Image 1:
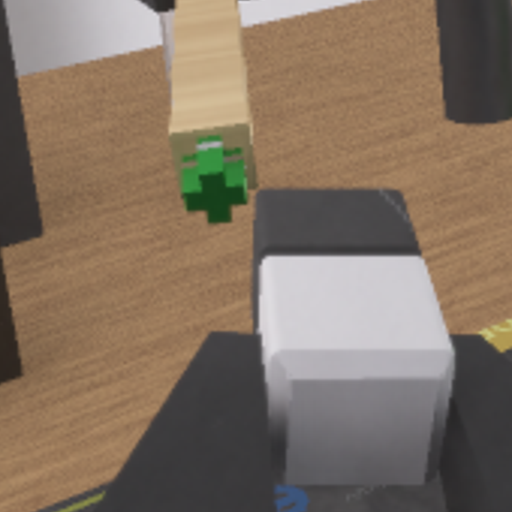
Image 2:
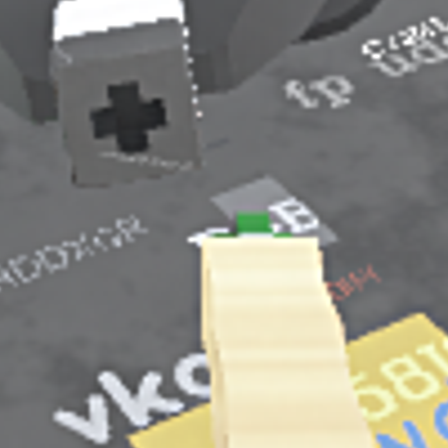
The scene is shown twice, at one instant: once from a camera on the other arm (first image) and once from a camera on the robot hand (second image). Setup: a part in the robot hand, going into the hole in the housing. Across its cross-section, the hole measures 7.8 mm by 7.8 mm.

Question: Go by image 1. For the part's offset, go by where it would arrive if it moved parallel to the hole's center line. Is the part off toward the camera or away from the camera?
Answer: away from the camera
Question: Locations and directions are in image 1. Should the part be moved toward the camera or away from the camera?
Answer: toward the camera
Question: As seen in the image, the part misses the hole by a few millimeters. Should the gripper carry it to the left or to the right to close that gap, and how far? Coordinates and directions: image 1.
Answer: To the right, 11 mm
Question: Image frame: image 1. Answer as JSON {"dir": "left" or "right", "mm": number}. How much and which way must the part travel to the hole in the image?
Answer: {"dir": "right", "mm": 11}
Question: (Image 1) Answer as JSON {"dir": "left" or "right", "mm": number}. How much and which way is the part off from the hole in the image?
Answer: {"dir": "left", "mm": 11}
